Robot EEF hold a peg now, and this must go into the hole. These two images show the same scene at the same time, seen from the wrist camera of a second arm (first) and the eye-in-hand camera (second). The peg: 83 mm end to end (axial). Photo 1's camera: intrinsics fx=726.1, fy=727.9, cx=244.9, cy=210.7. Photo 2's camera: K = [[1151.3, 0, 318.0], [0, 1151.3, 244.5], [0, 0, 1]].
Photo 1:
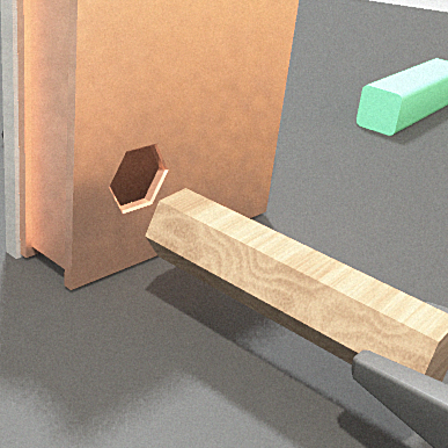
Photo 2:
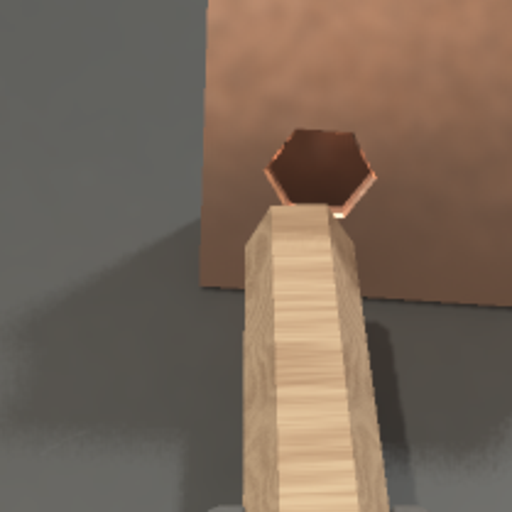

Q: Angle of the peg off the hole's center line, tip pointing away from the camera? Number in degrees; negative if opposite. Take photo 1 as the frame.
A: -2.4

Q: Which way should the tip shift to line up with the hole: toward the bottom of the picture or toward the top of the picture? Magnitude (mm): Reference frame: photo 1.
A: 7 mm up

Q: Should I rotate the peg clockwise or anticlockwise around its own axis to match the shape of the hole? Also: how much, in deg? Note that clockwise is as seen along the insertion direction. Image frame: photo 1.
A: 4.7 degrees clockwise
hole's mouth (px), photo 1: x=139, y=178
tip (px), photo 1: x=171, y=222
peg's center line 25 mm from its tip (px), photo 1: x=240, y=258
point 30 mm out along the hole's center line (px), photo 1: x=212, y=217
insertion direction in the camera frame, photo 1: [-0.74, -0.38, 0.55]
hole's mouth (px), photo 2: x=320, y=174
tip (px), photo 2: x=299, y=245
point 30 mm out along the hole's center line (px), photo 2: x=320, y=256
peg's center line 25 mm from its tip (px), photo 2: x=304, y=324
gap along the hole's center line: 18 mm
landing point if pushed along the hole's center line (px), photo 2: x=300, y=196
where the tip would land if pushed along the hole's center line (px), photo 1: x=129, y=198
